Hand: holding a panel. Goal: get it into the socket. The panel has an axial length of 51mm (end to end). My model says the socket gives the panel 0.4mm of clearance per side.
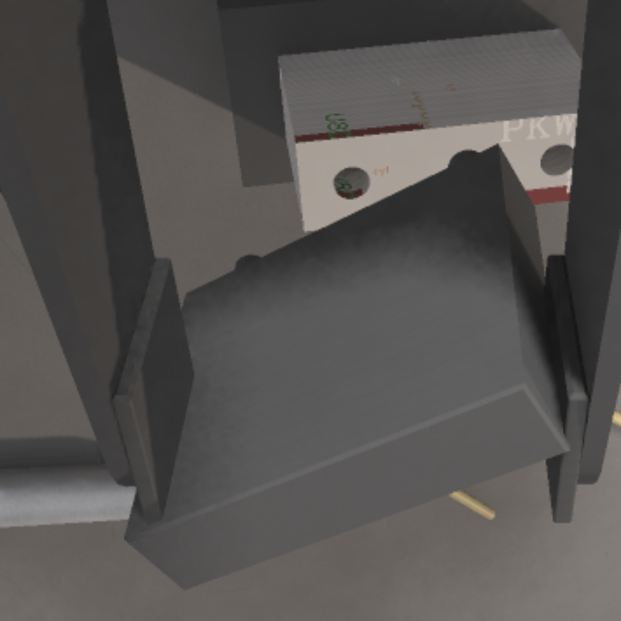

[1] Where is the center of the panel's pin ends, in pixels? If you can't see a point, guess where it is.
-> (356, 217)
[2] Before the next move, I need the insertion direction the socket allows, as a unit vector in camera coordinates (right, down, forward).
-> [-0.18, -0.68, 0.72]
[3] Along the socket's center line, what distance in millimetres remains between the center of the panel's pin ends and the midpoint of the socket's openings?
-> 25 mm
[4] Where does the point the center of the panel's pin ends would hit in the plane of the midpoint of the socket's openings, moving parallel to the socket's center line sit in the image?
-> (333, 126)
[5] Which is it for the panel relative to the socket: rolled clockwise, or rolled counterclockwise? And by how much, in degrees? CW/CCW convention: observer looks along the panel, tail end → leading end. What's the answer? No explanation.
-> Counterclockwise, 29°
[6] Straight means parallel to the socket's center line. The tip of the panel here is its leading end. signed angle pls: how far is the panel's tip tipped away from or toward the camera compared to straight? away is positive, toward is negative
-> +3°
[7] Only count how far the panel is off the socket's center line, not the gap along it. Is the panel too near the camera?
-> Yes
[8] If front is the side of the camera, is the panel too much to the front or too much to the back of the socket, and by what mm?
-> Too much to the front, 15 mm.
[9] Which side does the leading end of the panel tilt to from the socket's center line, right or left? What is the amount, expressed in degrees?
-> Right, 10°
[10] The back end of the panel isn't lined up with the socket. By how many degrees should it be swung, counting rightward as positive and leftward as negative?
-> +10°
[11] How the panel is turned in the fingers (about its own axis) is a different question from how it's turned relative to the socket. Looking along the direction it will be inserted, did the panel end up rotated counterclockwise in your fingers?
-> Yes
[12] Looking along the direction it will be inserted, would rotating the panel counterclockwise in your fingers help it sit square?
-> No
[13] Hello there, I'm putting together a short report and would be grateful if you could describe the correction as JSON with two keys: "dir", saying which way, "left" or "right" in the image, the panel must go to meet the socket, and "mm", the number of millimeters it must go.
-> {"dir": "right", "mm": 16}
